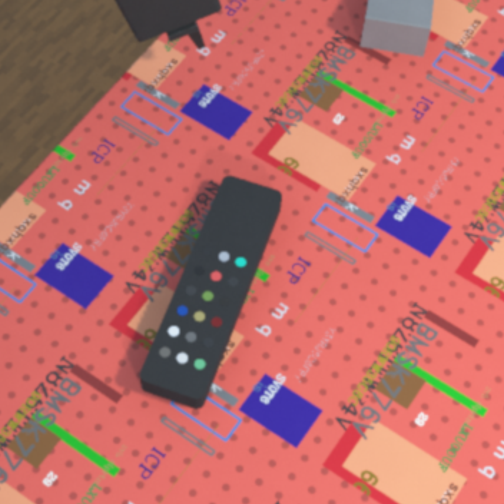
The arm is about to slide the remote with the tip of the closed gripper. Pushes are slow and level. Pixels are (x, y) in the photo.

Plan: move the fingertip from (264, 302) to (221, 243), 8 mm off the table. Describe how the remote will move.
It slides, and turns counterclockwise by about 25° (seen from above).
